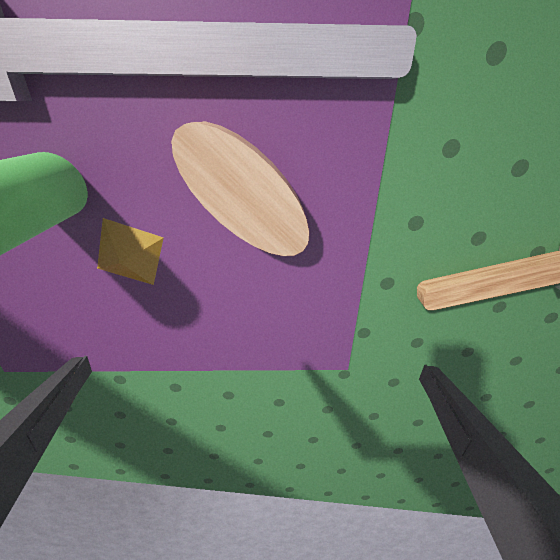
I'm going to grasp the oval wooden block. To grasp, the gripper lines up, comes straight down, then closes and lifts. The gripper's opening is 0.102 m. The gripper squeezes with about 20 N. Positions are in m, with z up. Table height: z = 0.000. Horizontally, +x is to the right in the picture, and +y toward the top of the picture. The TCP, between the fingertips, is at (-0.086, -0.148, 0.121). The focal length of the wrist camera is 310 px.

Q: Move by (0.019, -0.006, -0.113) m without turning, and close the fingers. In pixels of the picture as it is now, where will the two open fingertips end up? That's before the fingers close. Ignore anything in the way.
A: (215, 240) and (374, 248)

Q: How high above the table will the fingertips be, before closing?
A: 0.009 m

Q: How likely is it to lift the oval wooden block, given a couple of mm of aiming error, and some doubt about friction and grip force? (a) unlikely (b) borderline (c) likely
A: a

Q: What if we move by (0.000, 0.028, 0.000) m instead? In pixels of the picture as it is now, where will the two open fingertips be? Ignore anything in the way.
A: (57, 283) and (443, 298)
